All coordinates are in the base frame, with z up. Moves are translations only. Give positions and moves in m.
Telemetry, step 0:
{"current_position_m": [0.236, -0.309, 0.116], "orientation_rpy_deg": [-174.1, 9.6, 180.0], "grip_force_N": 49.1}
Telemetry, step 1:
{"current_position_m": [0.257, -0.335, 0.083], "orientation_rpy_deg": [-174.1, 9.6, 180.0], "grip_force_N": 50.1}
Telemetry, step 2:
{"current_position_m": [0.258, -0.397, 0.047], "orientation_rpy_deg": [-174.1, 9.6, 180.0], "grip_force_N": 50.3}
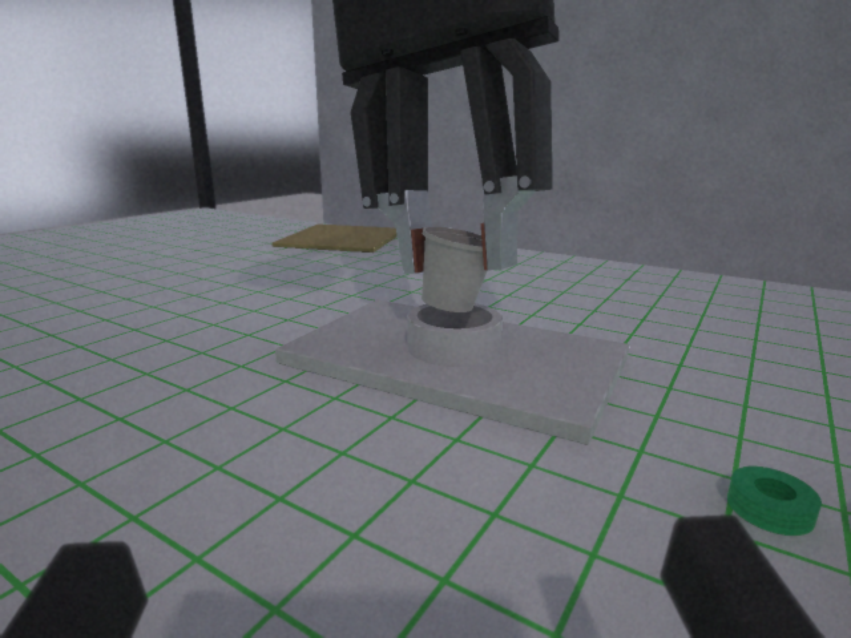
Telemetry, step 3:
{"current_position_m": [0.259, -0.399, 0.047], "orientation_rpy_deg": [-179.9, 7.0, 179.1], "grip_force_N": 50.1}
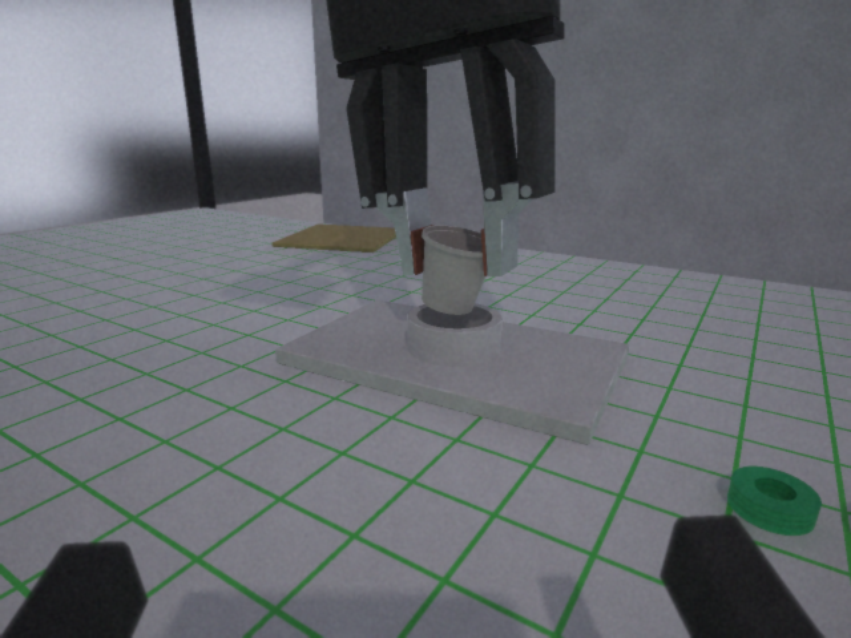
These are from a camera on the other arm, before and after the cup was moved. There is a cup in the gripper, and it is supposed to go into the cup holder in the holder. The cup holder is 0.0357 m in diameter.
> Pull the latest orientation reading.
[-179.9, 7.0, 179.1]
